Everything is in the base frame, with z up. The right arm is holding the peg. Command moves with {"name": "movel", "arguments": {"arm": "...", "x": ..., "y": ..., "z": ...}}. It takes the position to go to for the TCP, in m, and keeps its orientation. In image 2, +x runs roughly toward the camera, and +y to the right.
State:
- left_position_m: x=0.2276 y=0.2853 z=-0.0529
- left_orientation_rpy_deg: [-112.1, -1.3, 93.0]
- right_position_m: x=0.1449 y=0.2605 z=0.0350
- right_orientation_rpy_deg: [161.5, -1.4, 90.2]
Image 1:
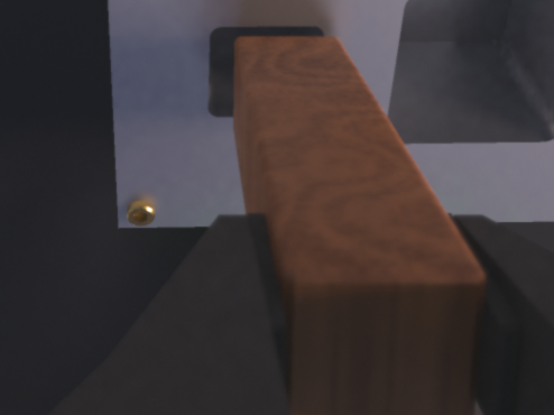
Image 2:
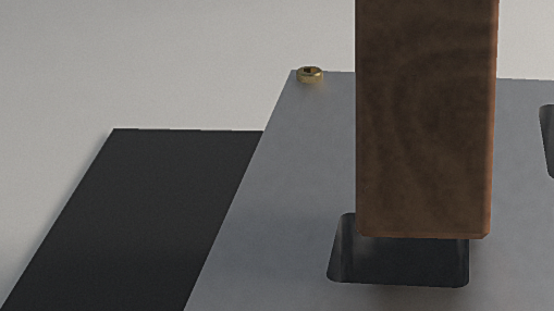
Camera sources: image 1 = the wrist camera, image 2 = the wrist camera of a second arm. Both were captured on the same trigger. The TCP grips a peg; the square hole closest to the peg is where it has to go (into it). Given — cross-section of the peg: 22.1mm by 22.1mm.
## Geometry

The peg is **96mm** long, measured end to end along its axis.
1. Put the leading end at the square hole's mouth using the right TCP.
{"name": "movel", "arguments": {"arm": "right", "x": 0.1450, "y": 0.2565, "z": 0.0305}}
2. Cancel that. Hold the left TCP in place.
{"name": "movel", "arguments": {"arm": "left", "x": 0.2276, "y": 0.2853, "z": -0.0529}}
